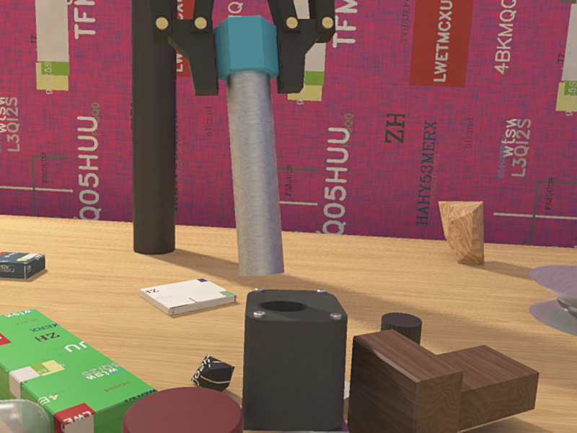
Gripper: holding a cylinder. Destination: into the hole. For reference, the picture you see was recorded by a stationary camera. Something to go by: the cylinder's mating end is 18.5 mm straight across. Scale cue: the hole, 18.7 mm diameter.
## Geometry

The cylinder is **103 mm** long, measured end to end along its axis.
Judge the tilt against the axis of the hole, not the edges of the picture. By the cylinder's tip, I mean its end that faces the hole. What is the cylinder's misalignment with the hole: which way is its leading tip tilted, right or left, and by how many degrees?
Right, 6.1 degrees
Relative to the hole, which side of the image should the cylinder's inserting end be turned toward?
Left
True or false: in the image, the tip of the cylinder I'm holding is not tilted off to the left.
True
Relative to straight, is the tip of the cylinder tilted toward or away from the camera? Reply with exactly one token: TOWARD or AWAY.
TOWARD
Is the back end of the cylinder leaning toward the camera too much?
No
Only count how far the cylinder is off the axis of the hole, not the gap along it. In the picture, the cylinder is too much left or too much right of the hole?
Too much left
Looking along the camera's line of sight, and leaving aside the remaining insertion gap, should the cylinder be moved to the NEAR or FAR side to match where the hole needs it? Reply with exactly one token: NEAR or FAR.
NEAR
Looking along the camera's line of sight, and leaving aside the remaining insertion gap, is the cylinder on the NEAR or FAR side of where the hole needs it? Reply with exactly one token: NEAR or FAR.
FAR
